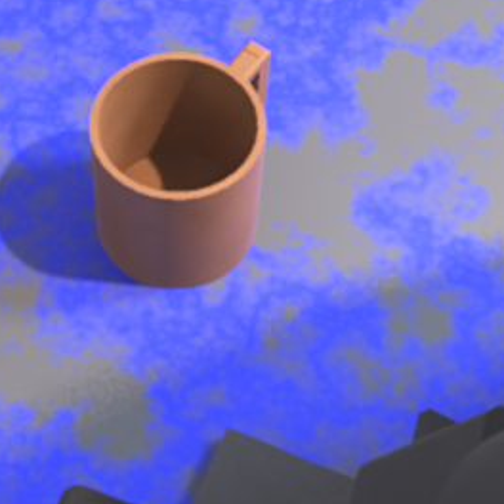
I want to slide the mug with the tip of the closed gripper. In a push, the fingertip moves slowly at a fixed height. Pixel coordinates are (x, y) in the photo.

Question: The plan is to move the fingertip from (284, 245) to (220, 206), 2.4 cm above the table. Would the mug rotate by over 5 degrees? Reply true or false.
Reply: false
